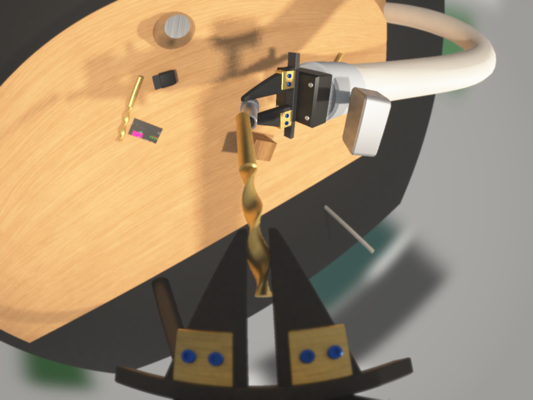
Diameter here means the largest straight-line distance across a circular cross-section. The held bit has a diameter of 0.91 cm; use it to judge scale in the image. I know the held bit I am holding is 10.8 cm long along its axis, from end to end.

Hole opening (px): (248, 122)
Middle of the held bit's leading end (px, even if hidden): (242, 117)
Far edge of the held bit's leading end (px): (241, 121)
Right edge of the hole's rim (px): (254, 123)
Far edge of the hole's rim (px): (247, 128)
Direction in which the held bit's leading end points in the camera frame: [-0.14, -0.82, 0.56]
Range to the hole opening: 15.1 cm
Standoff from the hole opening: 7.3 mm
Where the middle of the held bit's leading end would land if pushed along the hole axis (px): (243, 113)
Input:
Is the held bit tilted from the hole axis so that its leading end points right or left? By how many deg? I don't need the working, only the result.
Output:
Left, 7.9 degrees
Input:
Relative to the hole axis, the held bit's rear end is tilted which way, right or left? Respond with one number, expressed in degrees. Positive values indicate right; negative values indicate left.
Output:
+7.9
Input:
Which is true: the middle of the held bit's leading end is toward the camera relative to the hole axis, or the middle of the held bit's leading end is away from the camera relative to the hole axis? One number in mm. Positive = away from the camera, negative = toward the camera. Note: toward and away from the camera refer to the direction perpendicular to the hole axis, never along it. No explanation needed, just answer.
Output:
-6.7
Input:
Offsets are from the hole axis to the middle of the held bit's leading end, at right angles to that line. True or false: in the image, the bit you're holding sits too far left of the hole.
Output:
True
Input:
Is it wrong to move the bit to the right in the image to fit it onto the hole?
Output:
No
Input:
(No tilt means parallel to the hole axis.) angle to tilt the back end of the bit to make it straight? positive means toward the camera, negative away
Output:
+10.2°
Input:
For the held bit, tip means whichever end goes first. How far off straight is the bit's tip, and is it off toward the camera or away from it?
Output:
10.2°, toward the camera
